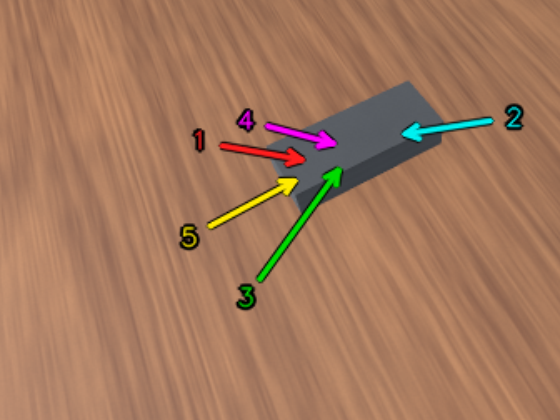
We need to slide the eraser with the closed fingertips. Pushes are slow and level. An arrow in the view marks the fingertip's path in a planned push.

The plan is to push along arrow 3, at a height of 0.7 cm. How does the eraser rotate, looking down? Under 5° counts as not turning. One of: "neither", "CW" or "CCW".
CW
